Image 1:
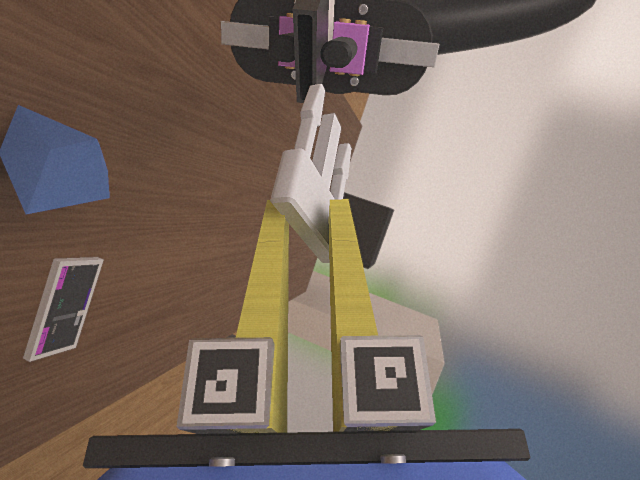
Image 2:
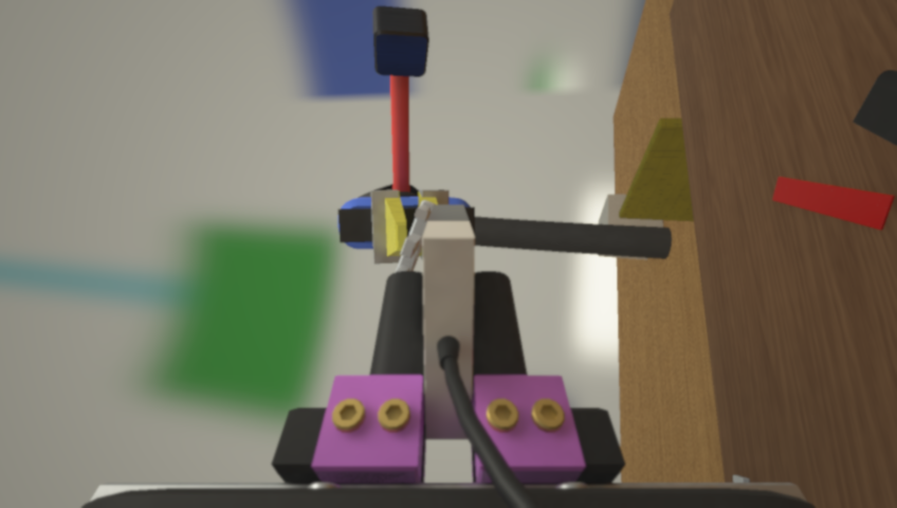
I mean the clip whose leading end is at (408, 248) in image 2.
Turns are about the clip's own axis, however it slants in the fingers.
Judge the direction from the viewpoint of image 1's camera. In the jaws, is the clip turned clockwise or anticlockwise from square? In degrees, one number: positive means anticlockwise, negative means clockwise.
22
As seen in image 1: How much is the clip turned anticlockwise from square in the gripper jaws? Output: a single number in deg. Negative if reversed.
22
